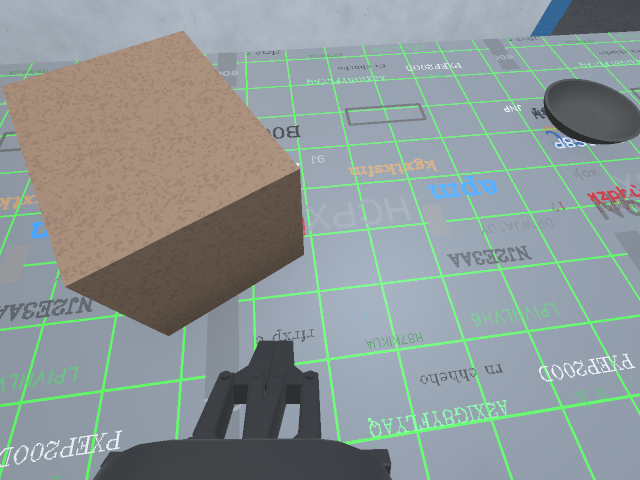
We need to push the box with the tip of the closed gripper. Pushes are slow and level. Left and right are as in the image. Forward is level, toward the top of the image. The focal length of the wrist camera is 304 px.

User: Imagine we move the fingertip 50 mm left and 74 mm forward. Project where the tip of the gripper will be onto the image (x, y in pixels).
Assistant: (211, 236)

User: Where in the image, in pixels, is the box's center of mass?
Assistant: (175, 183)

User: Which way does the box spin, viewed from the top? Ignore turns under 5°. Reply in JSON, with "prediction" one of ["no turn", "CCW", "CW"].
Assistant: {"prediction": "no turn"}

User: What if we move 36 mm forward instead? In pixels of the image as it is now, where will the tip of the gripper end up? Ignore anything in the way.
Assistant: (280, 290)

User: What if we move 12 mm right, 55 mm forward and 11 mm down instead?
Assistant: (300, 269)
